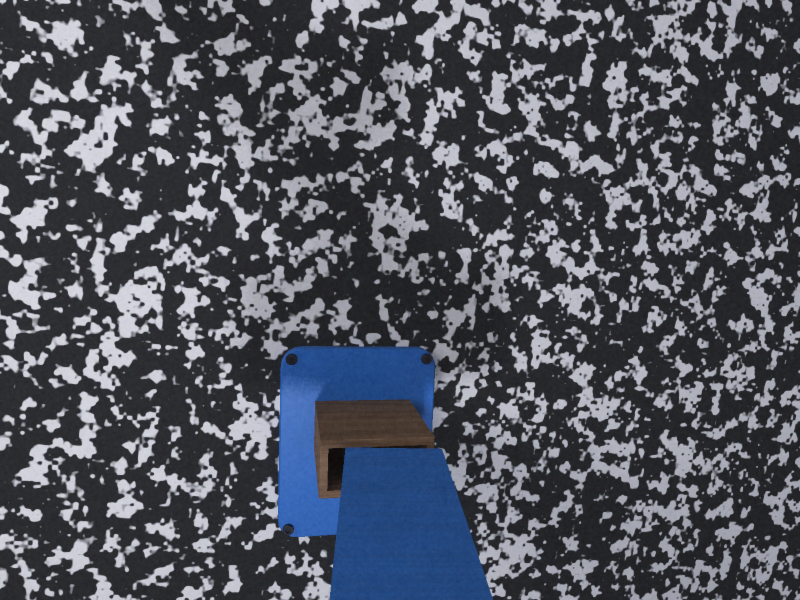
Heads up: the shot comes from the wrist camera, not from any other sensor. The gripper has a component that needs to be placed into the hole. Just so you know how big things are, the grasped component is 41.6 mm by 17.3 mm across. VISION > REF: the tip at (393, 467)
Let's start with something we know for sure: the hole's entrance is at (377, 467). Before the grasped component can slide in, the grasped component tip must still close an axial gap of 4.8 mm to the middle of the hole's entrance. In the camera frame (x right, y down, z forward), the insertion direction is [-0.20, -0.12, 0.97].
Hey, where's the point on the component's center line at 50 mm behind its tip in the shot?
(399, 527)
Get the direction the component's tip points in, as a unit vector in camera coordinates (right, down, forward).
[-0.07, -0.12, 0.99]
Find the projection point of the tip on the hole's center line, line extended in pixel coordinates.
(379, 472)
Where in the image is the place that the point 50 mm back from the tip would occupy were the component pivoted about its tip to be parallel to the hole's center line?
(418, 526)
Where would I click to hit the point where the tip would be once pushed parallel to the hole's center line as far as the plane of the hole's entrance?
(391, 462)
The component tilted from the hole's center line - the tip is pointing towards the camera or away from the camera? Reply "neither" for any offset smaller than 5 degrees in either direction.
neither
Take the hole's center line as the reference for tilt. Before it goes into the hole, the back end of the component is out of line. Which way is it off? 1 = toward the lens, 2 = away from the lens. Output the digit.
1
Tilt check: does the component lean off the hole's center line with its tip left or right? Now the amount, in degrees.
right, 7 degrees
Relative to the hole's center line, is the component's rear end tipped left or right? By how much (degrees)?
left, 7 degrees
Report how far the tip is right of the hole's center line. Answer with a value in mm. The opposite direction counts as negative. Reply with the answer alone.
6.3
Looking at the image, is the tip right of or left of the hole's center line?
right
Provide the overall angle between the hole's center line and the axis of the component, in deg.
7 degrees
